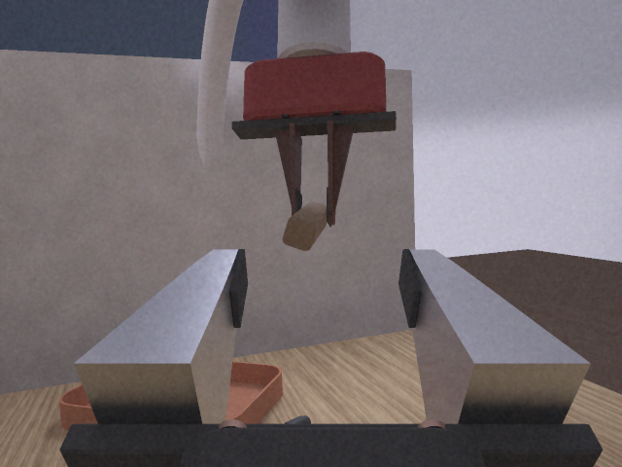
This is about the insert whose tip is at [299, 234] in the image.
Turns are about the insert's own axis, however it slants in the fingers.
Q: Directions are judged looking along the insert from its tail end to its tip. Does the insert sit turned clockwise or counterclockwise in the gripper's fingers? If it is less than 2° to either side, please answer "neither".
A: counterclockwise
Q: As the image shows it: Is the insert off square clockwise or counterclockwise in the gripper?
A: clockwise
